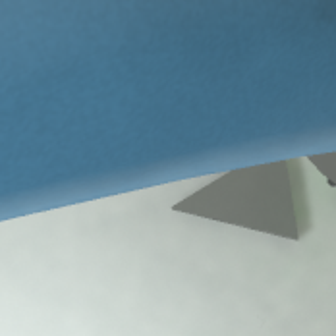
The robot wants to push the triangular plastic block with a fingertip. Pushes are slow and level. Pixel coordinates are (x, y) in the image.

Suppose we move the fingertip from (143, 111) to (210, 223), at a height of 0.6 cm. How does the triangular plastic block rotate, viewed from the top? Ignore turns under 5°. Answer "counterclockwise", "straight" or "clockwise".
counterclockwise
